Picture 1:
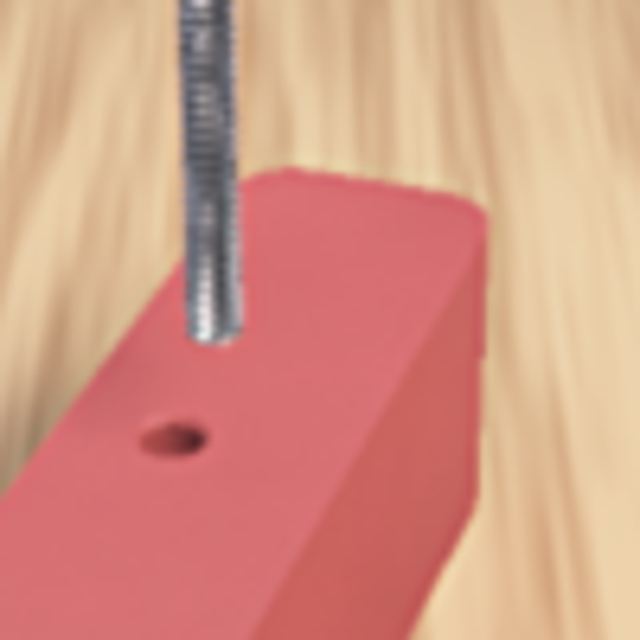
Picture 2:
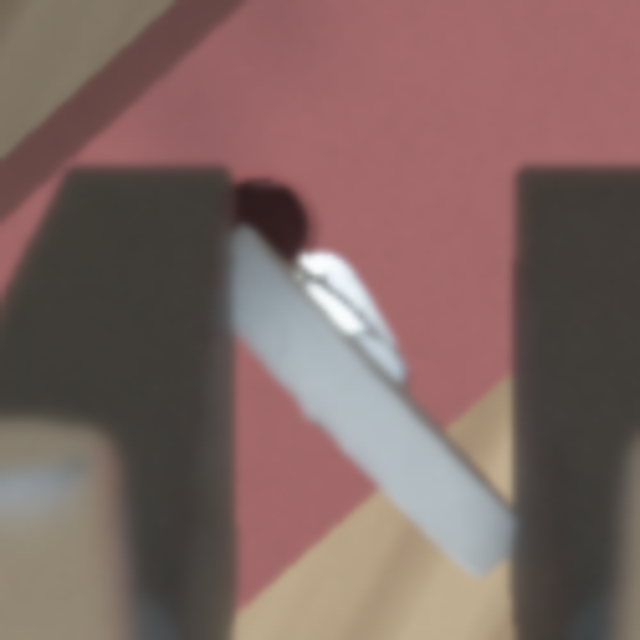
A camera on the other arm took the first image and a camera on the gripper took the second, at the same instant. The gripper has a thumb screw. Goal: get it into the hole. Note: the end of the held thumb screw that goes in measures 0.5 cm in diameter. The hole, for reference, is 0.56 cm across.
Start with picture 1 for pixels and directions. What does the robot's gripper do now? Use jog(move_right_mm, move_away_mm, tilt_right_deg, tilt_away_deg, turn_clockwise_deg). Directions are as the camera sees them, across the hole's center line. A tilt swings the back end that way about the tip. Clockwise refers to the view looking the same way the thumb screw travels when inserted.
jog(-3.8, 0.0, 0, -9, 0)
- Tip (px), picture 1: (214, 335)
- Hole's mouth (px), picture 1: (171, 435)
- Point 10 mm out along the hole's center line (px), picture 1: (168, 335)
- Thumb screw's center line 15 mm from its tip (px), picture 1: (209, 163)
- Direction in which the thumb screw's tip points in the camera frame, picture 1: [0.00, 0.87, 0.49]
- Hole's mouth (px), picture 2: (258, 228)
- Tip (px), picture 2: (316, 300)
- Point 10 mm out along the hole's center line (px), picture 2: (252, 270)
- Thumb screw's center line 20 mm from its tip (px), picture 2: (337, 346)
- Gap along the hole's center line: 10.0 mm
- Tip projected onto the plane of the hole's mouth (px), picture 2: (319, 257)
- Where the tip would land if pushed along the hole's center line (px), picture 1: (216, 434)

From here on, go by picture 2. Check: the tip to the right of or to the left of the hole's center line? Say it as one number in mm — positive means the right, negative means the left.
3.4

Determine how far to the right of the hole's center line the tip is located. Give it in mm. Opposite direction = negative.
3.4
